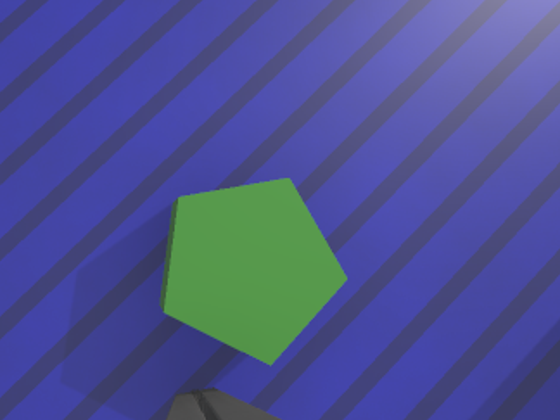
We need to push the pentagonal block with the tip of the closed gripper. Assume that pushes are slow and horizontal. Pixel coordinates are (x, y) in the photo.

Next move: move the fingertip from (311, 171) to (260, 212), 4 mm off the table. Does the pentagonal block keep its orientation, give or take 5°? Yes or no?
No
